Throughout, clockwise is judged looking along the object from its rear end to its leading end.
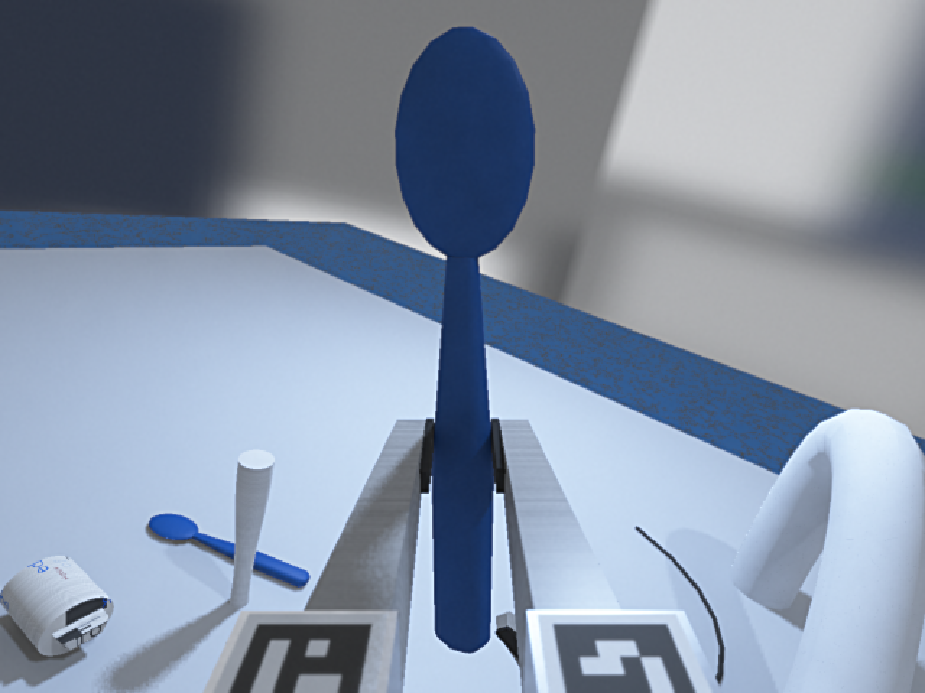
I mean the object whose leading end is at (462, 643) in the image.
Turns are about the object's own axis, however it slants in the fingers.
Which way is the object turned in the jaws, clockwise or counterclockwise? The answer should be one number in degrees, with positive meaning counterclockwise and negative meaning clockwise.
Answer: -17
